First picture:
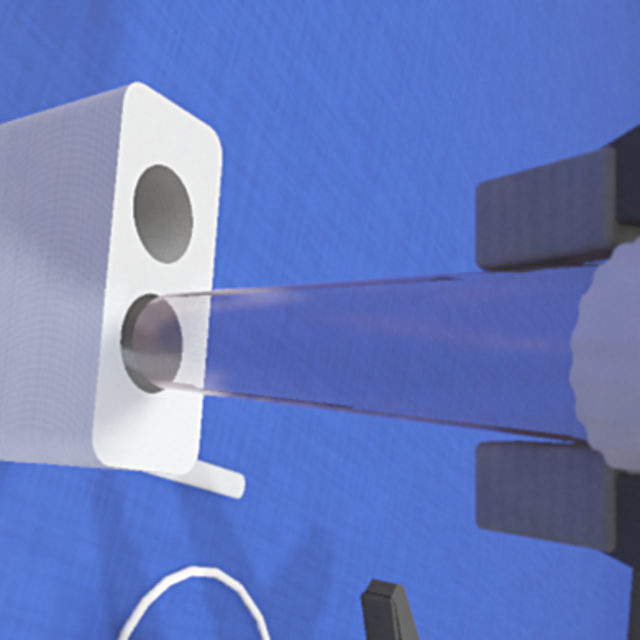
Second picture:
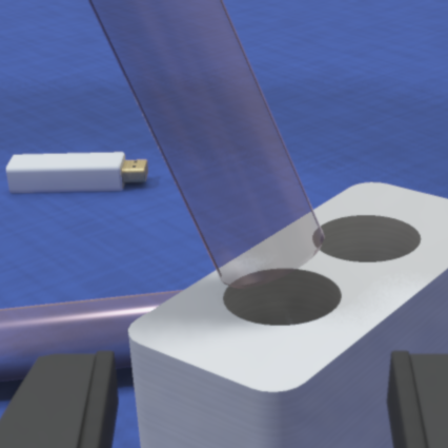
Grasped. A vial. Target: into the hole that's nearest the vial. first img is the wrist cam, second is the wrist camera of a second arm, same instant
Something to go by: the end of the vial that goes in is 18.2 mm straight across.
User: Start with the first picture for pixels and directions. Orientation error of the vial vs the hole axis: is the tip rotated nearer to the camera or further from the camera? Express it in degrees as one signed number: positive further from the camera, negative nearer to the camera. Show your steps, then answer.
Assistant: If it were straight, the vial would be seen about 53° from end-on
It's seen about 30° from end-on
Its rear end leans 53 - 30 = 23° nearer to the camera, so its tip points further from the camera
Answer: 23
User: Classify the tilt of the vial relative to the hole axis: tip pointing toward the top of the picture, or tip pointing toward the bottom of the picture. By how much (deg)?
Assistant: 2 degrees up
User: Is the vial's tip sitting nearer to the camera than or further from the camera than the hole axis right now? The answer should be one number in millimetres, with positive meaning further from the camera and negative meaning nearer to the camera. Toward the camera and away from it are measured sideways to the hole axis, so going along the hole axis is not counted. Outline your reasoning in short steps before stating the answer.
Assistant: The first picture: tip at [172, 341], hole at [152, 343]
The second picture: tip at [274, 262], hole at [282, 295]
Let g be the gap along the axis, d the offset away from the first picture's camera, and s the offset downward in the first picture
s ≈ -0.2 mm
In the first picture it looks 3.8 mm out along the axis: 0.78 g + 0.62 d = 3.8
In the second picture it looks -1.1 mm across the axis (right is positive): 0.91 d - 0.41 s = -1.1
Solving: g = 5.9 mm, d = -1.3 mm
Answer: -1.3
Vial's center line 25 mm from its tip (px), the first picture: [250, 343]
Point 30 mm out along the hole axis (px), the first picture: [290, 336]
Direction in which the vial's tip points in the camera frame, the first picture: [-0.44, -0.07, 0.89]
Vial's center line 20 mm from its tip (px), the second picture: [224, 151]
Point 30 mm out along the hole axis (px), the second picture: [277, 121]
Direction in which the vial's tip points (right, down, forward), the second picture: [0.40, 0.85, 0.34]
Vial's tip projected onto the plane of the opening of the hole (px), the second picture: [275, 293]
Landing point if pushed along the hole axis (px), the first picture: [148, 342]
